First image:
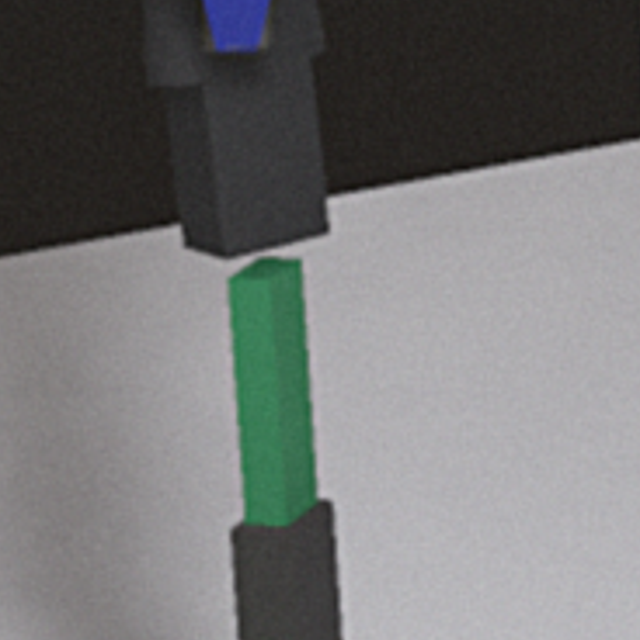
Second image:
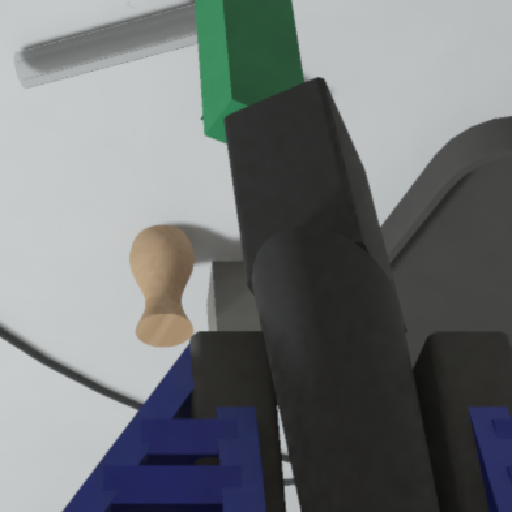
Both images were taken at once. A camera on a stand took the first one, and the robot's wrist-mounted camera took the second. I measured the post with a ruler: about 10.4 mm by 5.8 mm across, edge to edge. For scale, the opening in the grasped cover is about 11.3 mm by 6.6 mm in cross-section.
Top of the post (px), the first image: [264, 268]
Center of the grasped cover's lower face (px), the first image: [257, 241]
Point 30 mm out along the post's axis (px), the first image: [248, 36]
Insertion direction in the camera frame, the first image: [0.05, 0.96, 0.27]
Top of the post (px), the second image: [258, 133]
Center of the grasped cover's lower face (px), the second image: [296, 145]
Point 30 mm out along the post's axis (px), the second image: [284, 359]
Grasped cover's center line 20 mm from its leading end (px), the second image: [325, 285]
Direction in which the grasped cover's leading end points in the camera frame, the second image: [-0.04, -0.82, 0.58]
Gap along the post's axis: 2.5 mm
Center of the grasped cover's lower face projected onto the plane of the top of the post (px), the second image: [294, 129]
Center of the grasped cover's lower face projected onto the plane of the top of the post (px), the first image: [258, 260]

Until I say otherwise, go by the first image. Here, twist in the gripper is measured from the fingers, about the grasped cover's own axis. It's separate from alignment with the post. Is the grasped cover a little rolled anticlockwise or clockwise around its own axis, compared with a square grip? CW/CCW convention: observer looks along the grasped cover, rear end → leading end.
Anticlockwise

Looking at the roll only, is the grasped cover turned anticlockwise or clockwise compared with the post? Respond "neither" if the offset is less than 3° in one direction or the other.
Clockwise

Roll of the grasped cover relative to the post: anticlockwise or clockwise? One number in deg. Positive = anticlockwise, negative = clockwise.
-35

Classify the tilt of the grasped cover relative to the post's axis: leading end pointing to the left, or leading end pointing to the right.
Right

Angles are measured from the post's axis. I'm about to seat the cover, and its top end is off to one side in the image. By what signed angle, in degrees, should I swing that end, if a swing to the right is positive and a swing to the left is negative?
3°

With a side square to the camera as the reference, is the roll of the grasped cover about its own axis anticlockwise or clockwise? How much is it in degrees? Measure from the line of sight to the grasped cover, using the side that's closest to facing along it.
29° anticlockwise

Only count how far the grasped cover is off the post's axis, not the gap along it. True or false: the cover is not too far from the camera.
False

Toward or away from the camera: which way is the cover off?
Away from the camera

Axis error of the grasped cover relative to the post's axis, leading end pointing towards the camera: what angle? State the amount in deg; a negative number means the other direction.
2

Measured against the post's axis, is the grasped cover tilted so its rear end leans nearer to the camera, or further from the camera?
Further
